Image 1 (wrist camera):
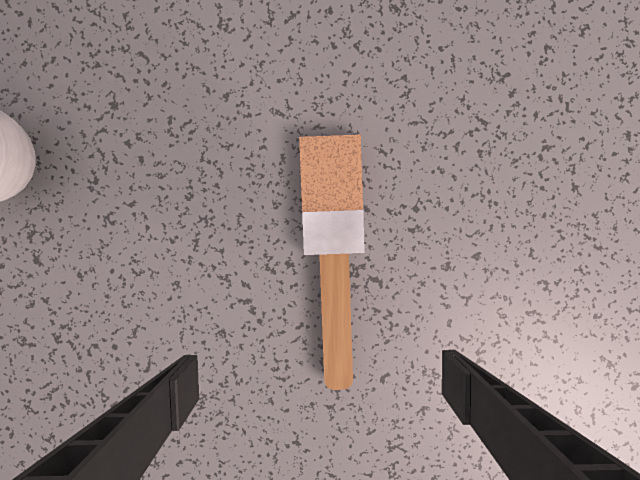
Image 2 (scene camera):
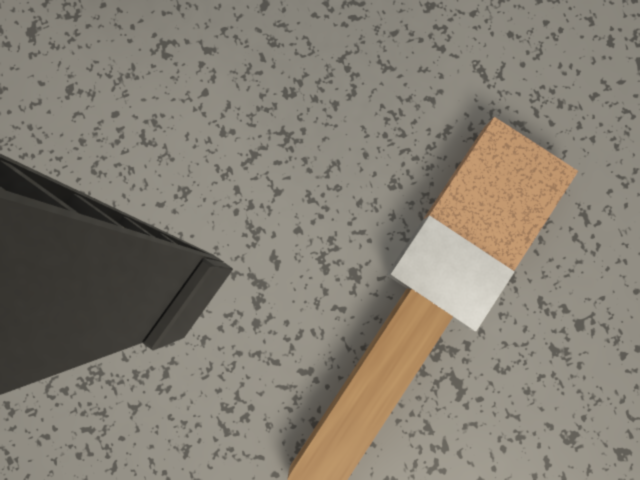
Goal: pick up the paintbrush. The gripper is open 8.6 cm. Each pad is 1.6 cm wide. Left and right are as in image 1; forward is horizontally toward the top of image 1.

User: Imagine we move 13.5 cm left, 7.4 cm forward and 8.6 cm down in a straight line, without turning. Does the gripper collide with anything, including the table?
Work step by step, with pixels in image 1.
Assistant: Path of the gripper's tip: (320, 374) to (86, 185)
Height above the table: 10.5 cm to 1.9 cm
After 15.8 cm, a finger hits the ball at (10, 183).
Answer: Yes.
